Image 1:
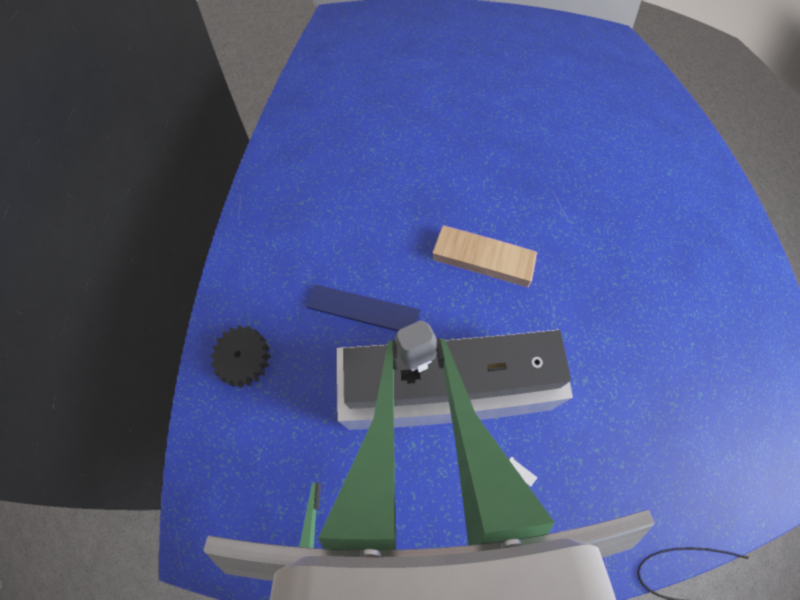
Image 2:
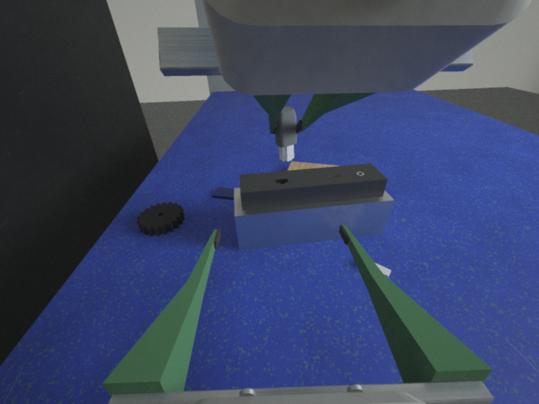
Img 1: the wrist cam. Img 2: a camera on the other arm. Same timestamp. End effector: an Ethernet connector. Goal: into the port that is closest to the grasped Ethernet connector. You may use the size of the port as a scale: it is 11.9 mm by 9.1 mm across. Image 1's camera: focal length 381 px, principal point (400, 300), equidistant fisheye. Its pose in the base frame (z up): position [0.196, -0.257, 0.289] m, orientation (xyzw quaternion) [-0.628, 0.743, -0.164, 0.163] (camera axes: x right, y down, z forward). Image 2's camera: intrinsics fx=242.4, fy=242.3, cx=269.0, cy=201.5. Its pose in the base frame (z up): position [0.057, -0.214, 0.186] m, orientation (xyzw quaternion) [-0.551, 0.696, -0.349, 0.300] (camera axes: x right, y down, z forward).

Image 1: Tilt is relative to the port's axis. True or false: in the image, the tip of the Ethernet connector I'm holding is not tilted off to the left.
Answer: True

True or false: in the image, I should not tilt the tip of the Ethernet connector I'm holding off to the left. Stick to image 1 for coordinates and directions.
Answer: False

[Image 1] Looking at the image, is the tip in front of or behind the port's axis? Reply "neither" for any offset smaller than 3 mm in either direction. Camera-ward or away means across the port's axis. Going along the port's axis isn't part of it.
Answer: neither

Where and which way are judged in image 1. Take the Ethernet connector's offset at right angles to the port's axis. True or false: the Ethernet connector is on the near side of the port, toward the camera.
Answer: False

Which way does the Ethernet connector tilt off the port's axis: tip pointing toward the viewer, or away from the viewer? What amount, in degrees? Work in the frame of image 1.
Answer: Away, 2 degrees

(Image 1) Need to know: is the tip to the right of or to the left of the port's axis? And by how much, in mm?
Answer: Right, 4.9 mm

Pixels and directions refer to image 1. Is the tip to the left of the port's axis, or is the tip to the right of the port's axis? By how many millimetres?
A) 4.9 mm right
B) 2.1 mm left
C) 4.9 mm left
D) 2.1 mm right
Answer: A

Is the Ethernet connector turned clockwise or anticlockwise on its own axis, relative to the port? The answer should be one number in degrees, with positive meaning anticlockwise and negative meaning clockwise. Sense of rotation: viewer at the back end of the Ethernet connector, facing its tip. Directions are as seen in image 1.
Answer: 20
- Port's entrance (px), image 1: (410, 374)
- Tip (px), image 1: (419, 361)
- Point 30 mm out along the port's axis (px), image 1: (410, 359)
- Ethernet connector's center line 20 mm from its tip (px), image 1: (417, 351)
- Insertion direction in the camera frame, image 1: [0.04, 0.45, 0.89]
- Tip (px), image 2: (286, 158)
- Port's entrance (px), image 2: (281, 180)
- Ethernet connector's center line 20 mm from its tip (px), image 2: (285, 138)
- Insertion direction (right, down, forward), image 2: [0.03, 0.82, 0.58]
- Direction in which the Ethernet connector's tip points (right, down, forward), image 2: [0.08, 0.79, 0.61]
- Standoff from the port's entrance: 22.9 mm
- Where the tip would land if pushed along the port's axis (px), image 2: (286, 180)
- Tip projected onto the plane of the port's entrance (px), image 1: (418, 372)

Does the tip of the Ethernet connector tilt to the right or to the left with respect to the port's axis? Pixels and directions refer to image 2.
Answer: Right

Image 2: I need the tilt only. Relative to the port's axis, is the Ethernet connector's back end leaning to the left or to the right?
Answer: Left

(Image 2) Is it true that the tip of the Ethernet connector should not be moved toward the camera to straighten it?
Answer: No

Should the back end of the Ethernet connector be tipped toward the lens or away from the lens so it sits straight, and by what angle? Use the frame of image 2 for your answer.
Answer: Away from the lens, 3°
